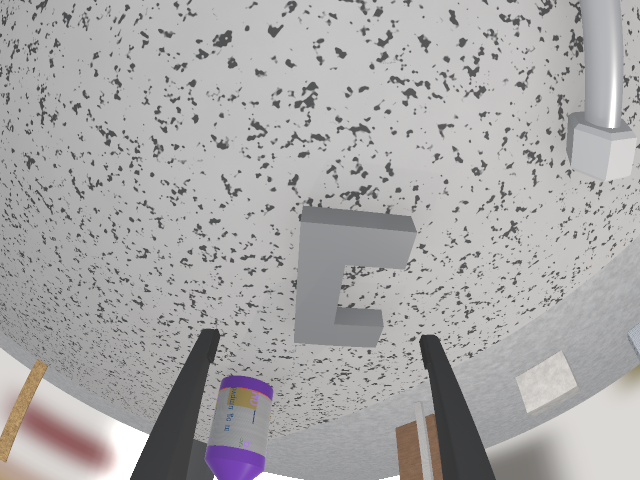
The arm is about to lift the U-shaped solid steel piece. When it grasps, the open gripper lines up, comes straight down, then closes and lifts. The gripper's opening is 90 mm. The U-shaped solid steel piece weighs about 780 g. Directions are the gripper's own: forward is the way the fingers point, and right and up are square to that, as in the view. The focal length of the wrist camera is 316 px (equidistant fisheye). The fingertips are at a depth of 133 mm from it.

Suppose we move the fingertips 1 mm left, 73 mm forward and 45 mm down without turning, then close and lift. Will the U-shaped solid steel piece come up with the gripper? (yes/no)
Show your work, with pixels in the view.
Open fingertips: (256, 287) and (383, 290)
Their height above the table: 10 mm
Way in: clear.
The fingers overlap it by 7 mm from their tips.
Width at the pads: 29 mm
Once gripped, the pads press on it about 5° from head-on.
Weight: about 780 g
Center of mass: (337, 288), 13 mm horizontally from the middle of where it's gripped
The pads can hold that.
Answer: yes
